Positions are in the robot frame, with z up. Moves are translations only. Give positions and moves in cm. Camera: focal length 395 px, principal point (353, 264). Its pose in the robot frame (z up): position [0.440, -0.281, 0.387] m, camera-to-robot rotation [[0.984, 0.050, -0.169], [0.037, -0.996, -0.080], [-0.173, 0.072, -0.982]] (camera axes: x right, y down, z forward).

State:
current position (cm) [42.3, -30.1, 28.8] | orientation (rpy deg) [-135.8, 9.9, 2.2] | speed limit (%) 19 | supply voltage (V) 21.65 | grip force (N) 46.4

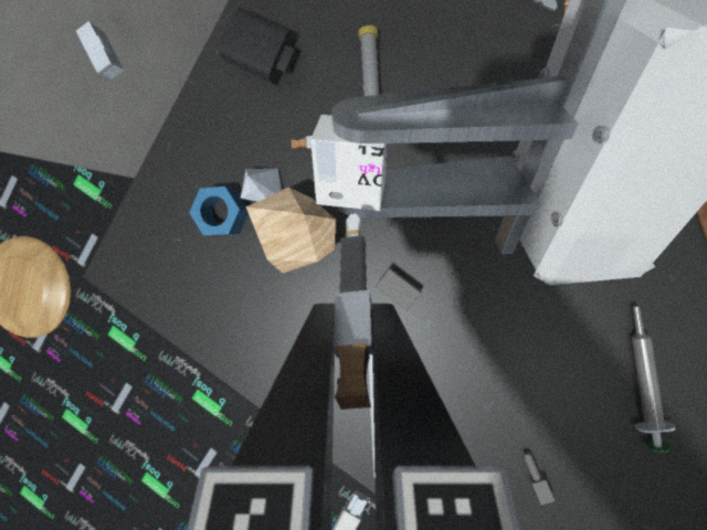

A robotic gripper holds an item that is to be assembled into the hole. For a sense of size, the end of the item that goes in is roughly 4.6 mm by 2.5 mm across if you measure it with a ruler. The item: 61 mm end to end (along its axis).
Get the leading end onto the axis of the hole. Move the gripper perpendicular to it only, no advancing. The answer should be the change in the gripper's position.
[-0.8, -0.1, -0.1]
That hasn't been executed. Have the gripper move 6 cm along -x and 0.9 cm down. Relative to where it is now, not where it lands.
[-6.0, 0.0, -0.9]
